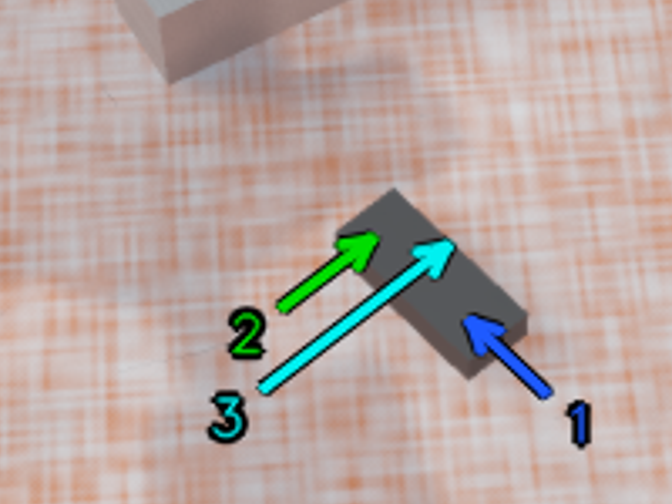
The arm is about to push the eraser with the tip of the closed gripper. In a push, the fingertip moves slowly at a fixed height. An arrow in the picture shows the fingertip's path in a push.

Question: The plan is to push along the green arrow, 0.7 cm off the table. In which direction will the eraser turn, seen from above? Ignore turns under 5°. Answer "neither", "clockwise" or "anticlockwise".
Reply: clockwise
